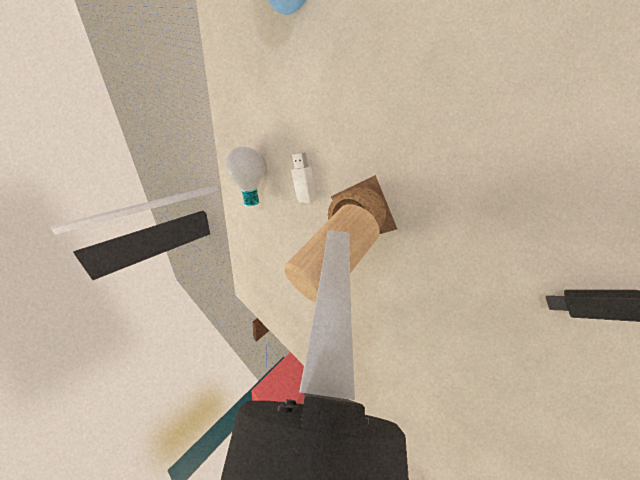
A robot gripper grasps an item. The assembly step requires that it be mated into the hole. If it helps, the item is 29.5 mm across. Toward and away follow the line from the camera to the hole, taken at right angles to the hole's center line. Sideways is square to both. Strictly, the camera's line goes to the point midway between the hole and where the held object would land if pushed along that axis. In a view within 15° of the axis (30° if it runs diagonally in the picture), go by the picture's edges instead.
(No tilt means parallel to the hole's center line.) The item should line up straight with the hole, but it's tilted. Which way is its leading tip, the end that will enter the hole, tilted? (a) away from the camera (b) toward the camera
b
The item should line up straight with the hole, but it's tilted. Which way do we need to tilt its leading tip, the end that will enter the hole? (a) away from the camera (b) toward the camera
a
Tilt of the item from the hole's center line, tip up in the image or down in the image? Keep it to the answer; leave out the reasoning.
Up
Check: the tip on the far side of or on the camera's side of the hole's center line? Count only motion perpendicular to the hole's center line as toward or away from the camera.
Camera's side
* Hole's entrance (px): (350, 219)
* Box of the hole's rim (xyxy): [332, 198, 369, 238]
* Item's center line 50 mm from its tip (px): (308, 279)
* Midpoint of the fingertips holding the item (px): (334, 252)
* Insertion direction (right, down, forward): [0.57, -0.37, 0.73]
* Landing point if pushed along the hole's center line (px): (368, 216)
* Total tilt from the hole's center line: 22.8°
